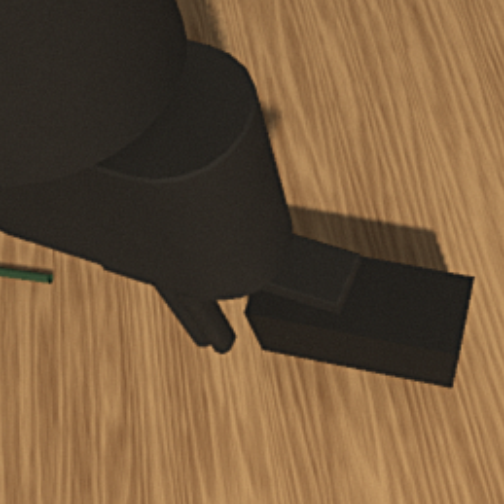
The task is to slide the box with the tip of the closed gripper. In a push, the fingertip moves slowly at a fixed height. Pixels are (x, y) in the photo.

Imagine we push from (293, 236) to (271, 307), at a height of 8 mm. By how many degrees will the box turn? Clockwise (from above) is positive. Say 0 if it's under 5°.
-20
